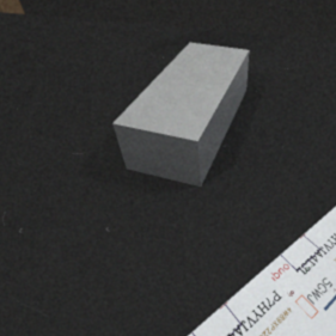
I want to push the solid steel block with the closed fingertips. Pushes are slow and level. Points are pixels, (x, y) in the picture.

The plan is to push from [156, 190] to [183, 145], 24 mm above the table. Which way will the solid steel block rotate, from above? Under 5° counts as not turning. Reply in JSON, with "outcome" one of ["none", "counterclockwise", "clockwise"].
{"outcome": "none"}
